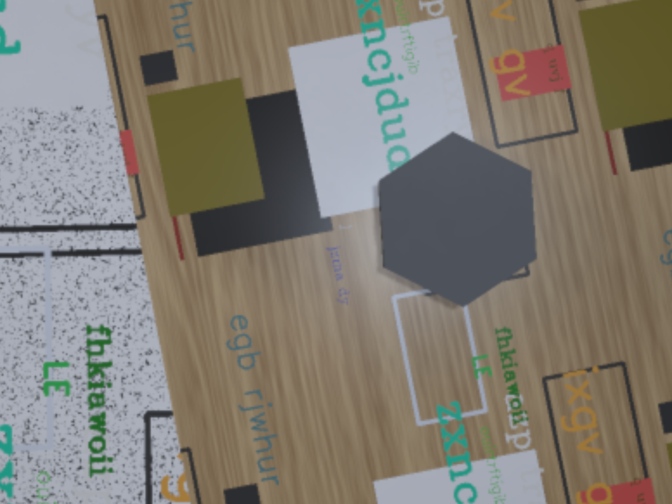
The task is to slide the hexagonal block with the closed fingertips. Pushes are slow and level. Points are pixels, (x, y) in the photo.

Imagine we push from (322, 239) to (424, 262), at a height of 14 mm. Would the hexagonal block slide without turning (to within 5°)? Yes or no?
No
